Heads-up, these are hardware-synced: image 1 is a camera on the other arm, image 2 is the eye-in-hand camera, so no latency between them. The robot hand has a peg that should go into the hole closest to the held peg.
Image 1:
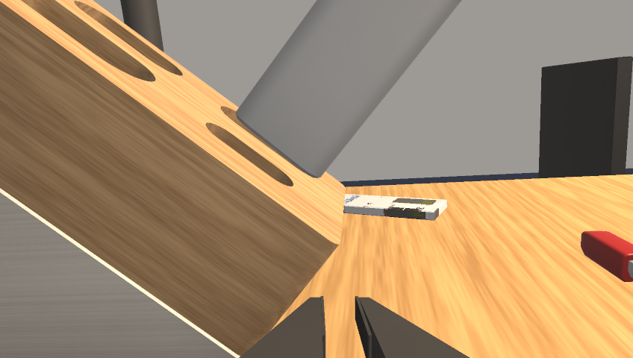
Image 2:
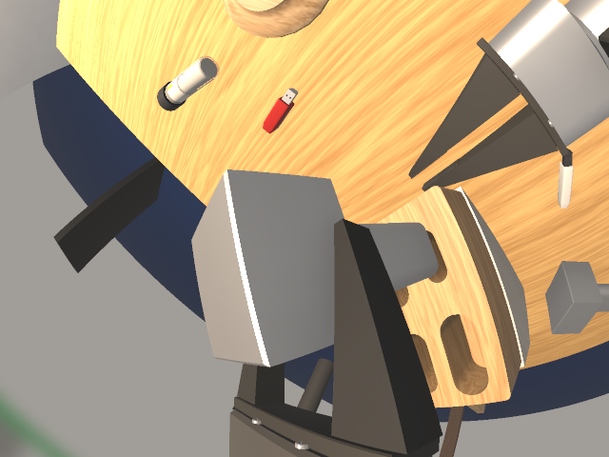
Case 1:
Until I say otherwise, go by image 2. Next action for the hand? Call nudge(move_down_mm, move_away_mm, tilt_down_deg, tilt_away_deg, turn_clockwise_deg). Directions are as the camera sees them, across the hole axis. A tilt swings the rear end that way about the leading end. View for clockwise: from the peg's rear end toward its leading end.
nudge(6.4, -0.5, 1, -2, -2)
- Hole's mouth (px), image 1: (250, 154)
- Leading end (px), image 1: (277, 146)
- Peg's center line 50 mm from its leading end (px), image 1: (363, 32)
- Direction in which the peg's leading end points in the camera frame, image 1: [-0.61, 0.77, 0.18]
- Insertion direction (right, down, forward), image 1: [-0.59, 0.78, 0.21]
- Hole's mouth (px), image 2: (430, 256)
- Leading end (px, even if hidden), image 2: (422, 249)
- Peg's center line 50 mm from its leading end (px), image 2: (378, 258)
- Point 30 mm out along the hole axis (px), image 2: (410, 263)
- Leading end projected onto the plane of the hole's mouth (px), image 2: (427, 248)
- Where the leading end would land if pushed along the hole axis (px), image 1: (264, 164)

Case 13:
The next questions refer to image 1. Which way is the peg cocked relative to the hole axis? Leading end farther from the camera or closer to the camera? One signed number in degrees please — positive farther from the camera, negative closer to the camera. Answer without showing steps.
-1.3

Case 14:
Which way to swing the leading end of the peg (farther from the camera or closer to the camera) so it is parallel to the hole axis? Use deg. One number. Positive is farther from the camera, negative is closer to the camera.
1.3
